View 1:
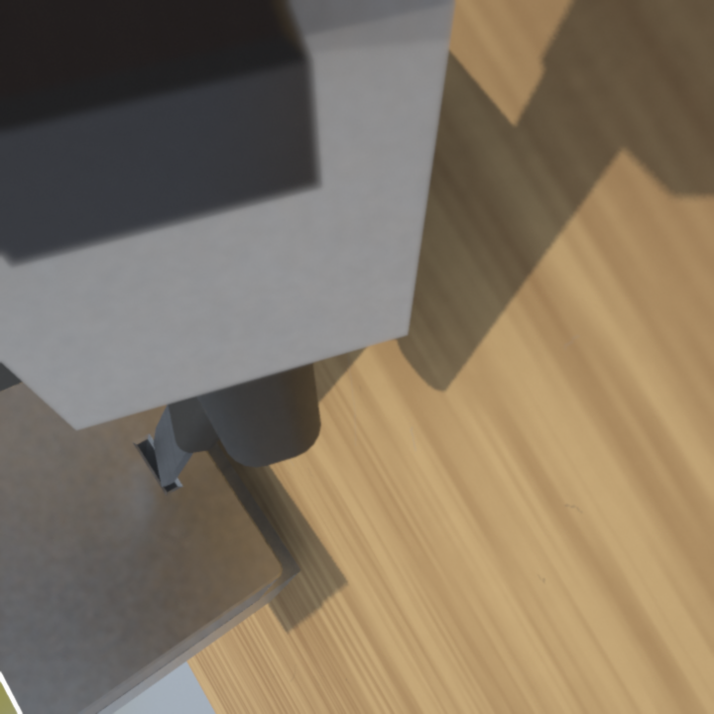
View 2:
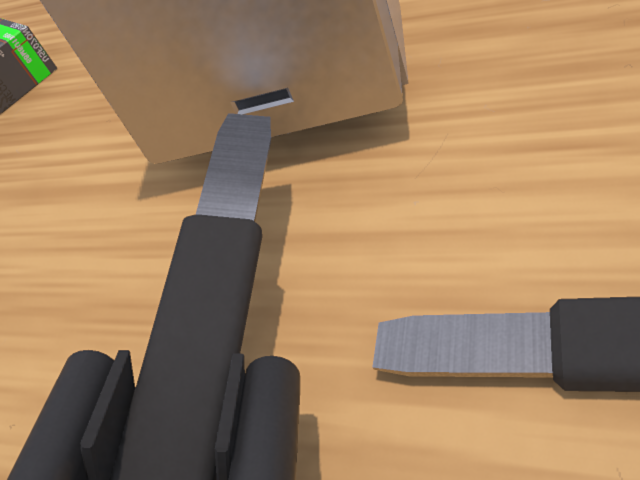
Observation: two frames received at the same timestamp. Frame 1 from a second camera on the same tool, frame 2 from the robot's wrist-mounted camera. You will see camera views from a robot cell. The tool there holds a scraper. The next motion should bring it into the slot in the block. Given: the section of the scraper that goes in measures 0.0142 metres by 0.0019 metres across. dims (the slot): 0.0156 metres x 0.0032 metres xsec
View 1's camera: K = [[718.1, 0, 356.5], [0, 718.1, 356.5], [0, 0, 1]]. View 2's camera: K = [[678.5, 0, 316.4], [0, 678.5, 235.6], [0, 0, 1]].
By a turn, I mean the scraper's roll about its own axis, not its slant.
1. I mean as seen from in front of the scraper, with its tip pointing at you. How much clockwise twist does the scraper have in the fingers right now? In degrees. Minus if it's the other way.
0
